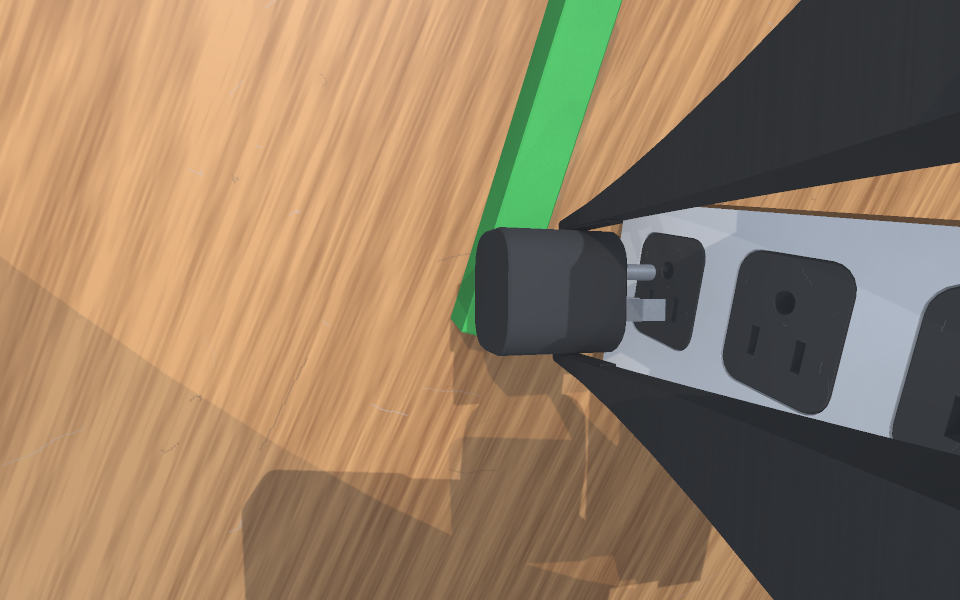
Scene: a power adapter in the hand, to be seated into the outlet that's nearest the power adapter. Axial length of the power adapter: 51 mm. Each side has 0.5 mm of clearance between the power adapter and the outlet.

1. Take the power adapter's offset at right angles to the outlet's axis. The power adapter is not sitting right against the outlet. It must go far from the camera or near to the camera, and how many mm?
Far from the camera, by 3 mm.
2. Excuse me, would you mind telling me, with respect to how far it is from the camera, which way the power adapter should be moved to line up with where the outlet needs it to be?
Farther from the camera
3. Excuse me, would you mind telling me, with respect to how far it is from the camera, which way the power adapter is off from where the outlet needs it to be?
Too near the camera
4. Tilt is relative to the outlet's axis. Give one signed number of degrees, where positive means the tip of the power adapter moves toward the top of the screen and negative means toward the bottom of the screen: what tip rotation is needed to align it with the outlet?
-2
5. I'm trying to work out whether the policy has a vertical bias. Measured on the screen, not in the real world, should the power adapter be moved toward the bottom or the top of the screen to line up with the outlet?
Top
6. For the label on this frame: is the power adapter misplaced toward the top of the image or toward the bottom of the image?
Bottom
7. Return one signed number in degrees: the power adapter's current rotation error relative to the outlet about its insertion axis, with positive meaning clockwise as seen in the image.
-11
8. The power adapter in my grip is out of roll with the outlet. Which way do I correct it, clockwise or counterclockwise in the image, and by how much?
Clockwise, by 11°.
